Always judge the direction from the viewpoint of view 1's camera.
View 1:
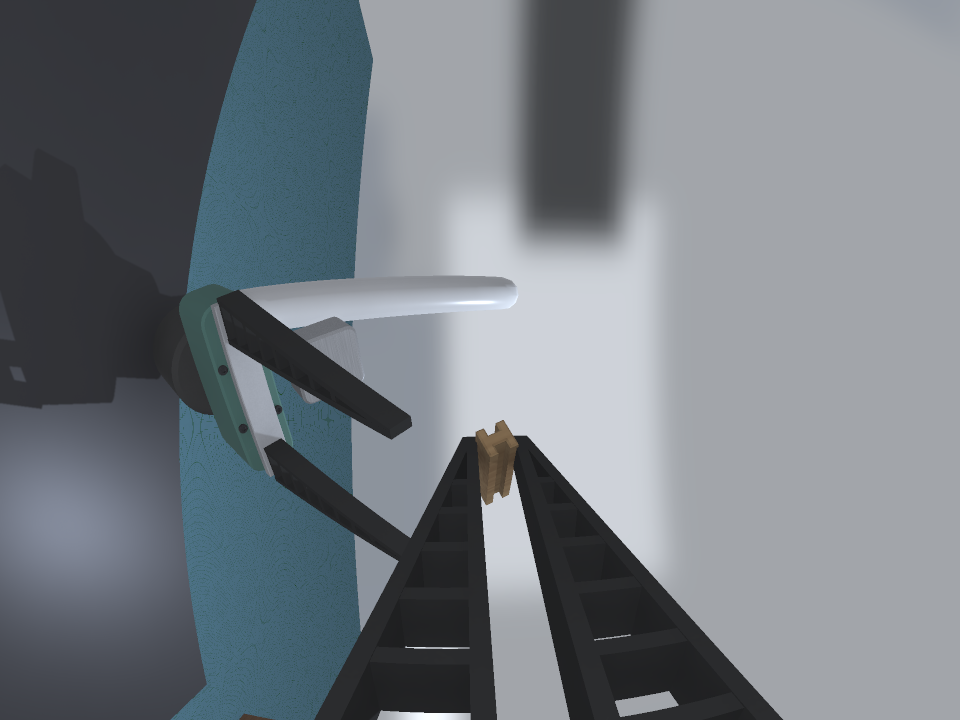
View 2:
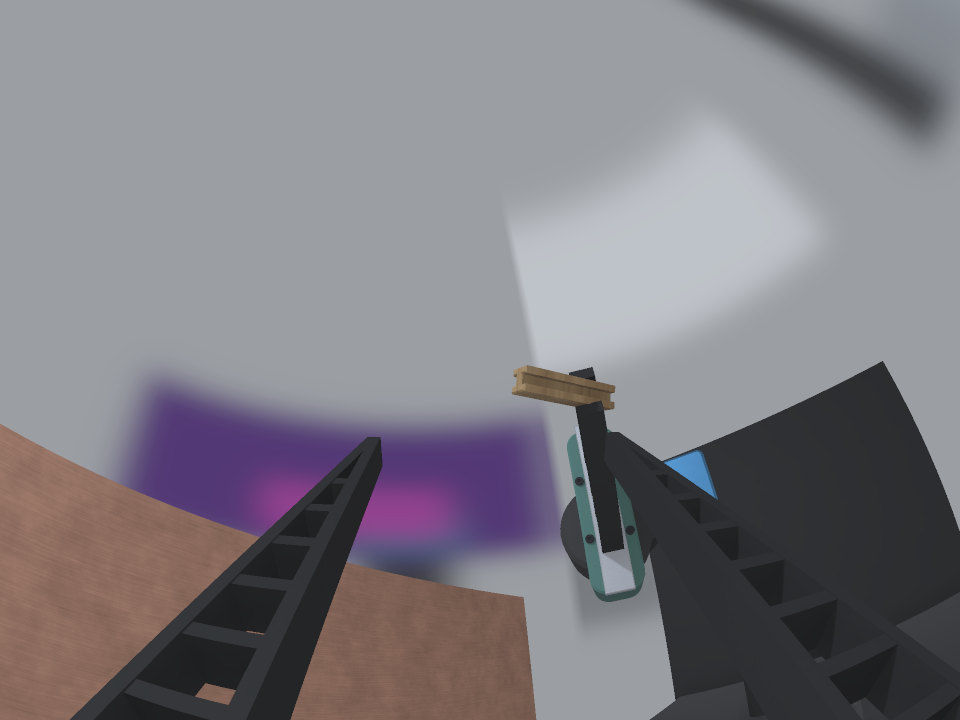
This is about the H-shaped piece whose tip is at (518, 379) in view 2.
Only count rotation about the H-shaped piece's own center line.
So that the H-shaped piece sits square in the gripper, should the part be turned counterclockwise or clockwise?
clockwise
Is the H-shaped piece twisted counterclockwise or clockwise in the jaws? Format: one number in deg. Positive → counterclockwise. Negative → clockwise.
25
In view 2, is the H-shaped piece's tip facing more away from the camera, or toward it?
toward
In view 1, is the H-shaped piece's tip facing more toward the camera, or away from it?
away
